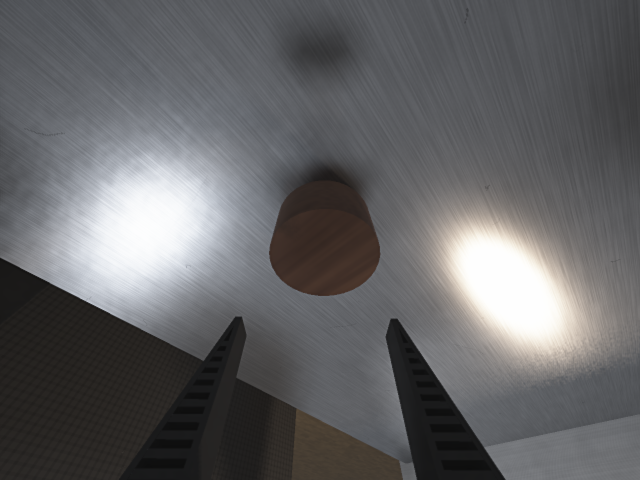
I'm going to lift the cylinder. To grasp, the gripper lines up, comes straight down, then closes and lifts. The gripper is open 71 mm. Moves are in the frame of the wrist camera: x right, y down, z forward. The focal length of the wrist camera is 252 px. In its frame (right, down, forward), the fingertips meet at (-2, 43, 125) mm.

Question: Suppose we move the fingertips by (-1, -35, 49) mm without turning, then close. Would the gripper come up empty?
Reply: No.

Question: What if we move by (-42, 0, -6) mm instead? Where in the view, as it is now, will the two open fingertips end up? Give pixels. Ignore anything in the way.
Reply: (151, 330) and (302, 332)

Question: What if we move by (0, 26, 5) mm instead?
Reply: (247, 374) and (385, 375)

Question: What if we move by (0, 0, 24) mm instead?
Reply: (256, 312) and (376, 313)

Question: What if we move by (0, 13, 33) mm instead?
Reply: (260, 329) and (373, 330)

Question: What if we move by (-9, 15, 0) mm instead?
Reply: (225, 357) and (369, 358)

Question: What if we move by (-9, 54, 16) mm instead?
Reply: (236, 413) and (363, 414)

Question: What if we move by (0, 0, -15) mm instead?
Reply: (233, 339) and (397, 341)
